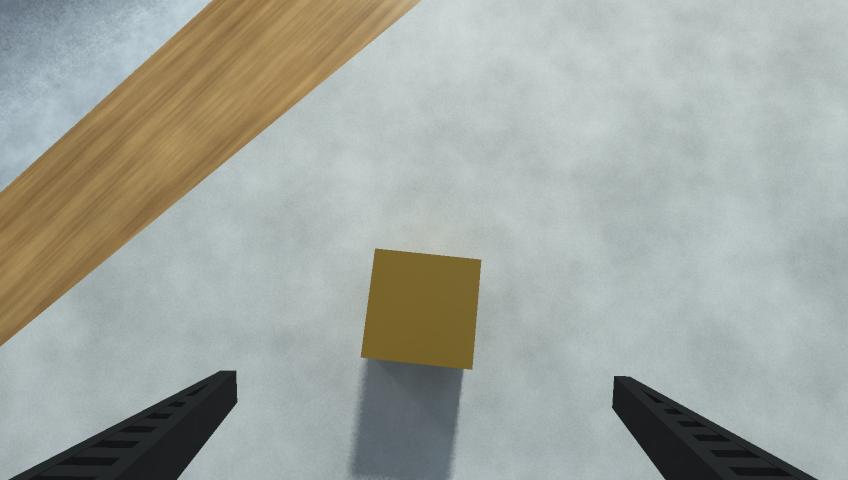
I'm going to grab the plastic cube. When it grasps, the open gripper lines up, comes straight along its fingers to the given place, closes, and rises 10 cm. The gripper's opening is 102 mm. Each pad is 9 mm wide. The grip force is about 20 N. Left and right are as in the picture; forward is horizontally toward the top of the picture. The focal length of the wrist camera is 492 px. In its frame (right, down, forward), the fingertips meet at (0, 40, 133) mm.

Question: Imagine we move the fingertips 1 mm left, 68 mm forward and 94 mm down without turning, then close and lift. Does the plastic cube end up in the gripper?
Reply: No.

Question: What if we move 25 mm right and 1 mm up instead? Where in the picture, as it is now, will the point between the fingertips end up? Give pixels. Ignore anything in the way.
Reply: (518, 389)

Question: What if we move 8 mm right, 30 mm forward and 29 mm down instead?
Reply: (449, 291)

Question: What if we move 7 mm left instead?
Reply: (397, 389)

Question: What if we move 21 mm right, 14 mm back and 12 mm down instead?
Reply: (498, 437)

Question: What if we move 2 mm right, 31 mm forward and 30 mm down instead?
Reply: (429, 288)

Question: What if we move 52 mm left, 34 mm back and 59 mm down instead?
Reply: (284, 474)
